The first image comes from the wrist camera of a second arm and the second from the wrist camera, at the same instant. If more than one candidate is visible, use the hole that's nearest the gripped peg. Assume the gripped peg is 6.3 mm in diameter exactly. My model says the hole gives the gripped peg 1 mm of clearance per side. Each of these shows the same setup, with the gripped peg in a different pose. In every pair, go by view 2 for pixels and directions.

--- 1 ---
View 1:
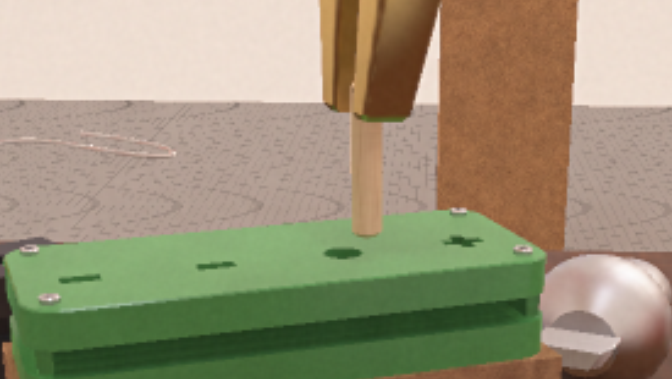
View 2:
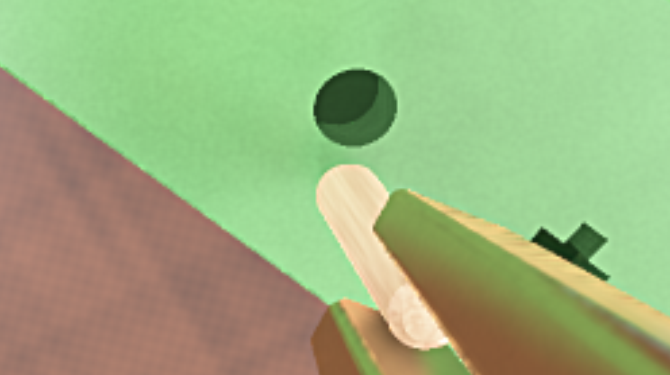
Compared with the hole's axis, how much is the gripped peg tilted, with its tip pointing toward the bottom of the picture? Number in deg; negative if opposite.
0

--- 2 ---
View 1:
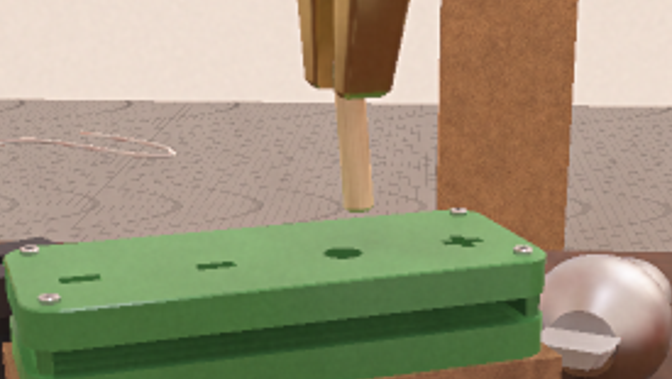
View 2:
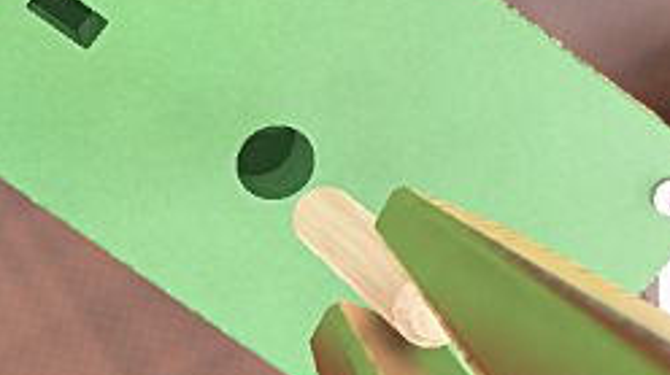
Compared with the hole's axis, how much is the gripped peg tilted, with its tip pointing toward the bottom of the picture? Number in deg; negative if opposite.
6

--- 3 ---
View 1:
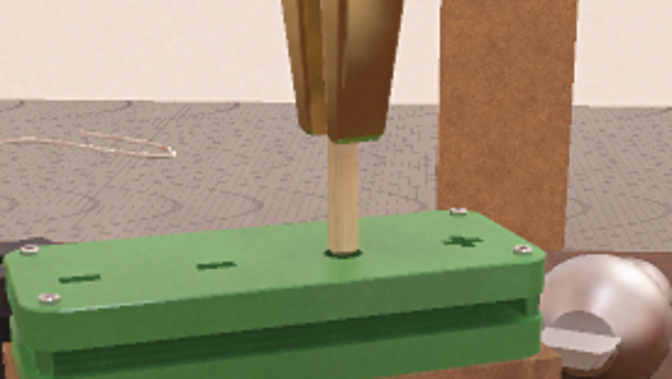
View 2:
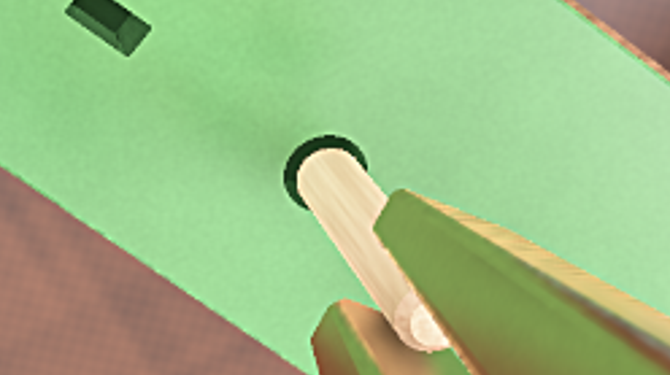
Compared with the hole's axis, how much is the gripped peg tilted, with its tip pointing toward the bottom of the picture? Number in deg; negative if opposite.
0

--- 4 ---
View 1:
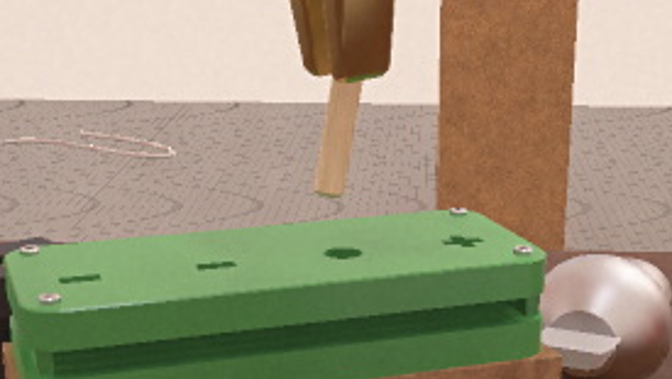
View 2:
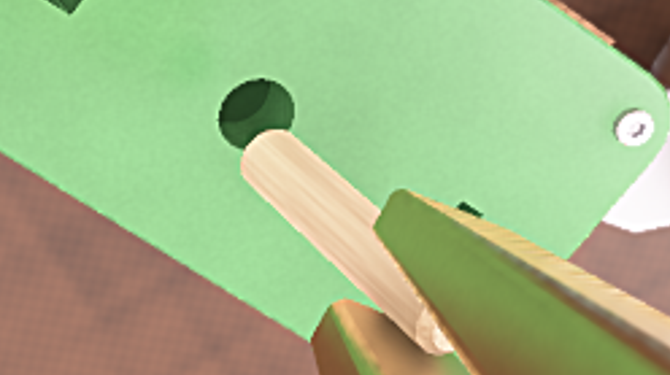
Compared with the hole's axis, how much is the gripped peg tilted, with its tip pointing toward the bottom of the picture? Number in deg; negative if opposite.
-4

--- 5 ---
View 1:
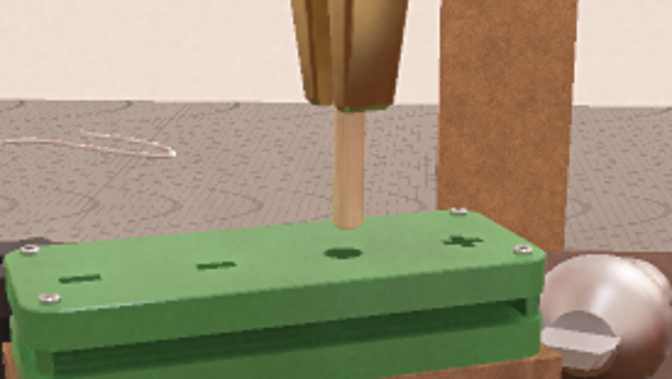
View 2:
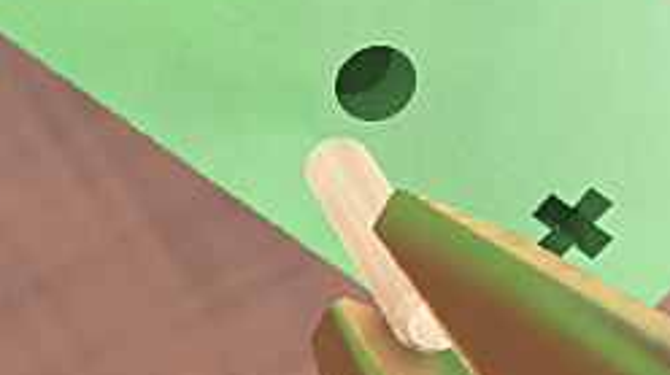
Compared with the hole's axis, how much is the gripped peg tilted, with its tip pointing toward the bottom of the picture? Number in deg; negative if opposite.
-2

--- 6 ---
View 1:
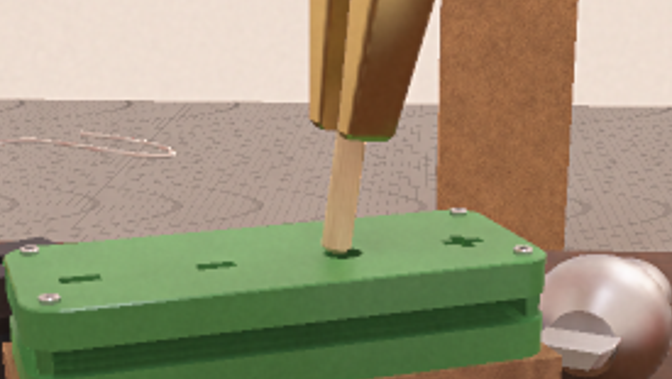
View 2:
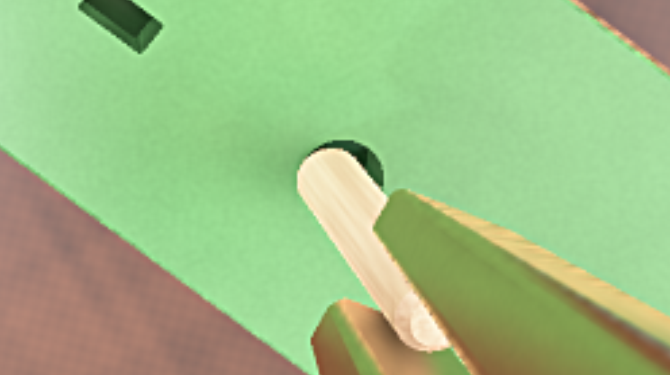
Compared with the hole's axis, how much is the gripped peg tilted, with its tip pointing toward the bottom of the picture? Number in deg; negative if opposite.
-5
